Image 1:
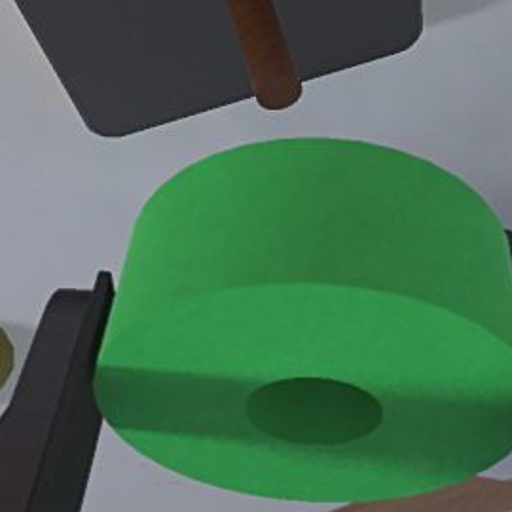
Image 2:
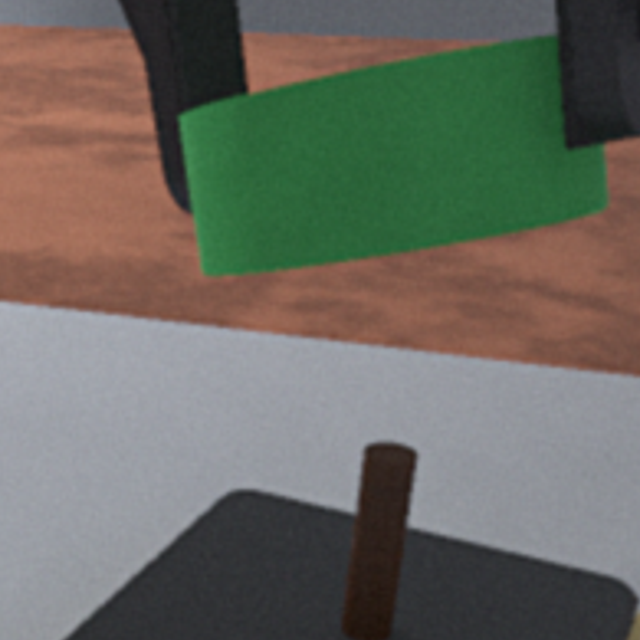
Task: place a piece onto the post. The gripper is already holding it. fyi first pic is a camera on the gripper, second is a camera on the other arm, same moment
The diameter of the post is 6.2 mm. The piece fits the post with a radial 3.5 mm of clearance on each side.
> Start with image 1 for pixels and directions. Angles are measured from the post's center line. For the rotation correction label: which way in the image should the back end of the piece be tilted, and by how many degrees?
Right, 16°
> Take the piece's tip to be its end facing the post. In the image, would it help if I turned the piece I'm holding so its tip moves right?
No
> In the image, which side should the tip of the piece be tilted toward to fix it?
Left
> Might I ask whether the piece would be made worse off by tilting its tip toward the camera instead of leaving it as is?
No
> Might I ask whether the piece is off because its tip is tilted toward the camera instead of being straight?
No
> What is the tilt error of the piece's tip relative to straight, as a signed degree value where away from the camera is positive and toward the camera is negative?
+8°
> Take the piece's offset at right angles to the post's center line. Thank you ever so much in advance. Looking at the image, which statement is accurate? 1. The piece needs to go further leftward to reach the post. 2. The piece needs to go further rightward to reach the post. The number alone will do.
2
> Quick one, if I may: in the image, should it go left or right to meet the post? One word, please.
right
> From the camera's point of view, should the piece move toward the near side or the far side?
Toward the near side.
